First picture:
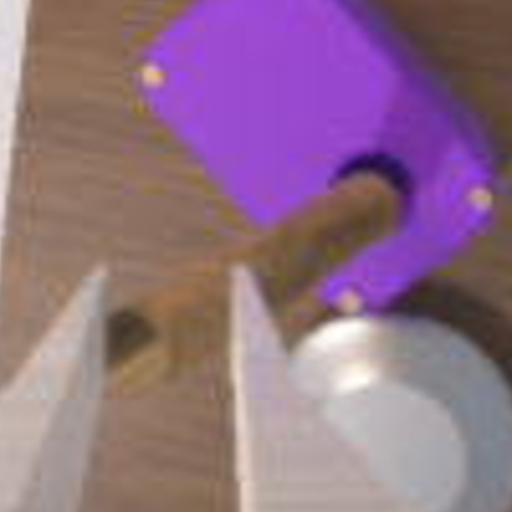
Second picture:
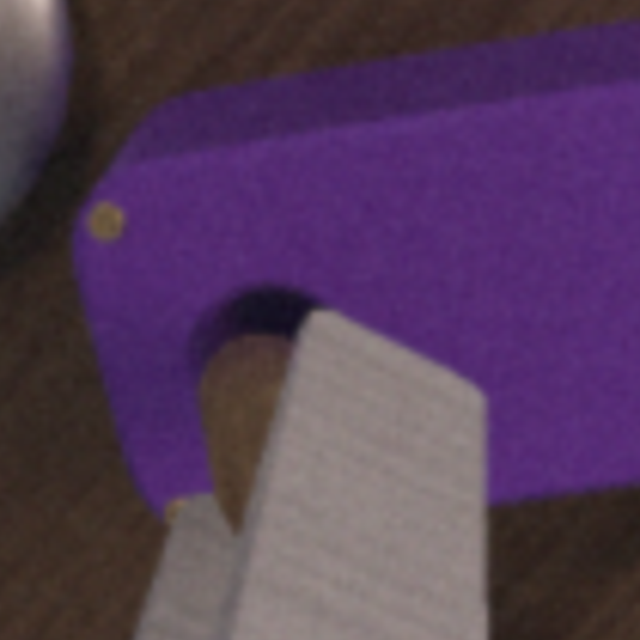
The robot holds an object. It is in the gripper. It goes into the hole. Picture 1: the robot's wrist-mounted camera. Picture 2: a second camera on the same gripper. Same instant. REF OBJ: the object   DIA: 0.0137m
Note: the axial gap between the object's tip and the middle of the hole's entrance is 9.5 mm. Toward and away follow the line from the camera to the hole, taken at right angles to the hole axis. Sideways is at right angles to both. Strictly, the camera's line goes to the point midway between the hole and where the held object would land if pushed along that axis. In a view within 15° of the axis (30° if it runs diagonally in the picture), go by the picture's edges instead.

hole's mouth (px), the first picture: (374, 192)
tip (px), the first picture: (370, 206)
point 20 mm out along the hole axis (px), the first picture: (366, 224)
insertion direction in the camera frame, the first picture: [0.22, -0.11, 0.97]
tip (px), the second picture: (261, 397)
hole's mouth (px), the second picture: (271, 363)
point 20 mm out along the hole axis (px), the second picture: (245, 439)
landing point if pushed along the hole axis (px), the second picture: (273, 363)
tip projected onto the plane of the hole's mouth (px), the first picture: (373, 192)
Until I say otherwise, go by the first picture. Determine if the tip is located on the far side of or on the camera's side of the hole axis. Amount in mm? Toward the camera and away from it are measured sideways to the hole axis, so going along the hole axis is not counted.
0.1 mm to the camera's side
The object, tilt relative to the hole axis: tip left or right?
right
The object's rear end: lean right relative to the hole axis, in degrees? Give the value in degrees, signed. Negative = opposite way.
-22
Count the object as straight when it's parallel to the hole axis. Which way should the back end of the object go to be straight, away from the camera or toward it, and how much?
Toward the camera, 7 degrees.
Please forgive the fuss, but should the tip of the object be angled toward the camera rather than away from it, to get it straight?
No
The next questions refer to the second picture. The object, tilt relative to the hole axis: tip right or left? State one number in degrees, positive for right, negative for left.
-4
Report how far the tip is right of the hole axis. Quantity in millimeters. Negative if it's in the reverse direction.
0.2
